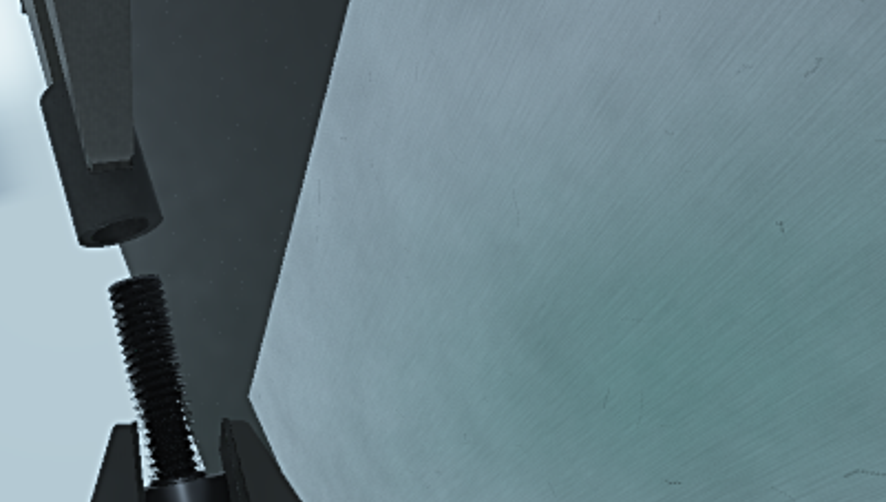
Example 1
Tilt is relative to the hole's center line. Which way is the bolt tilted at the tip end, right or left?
Right
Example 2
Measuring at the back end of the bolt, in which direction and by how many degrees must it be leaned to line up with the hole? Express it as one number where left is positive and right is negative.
-4°
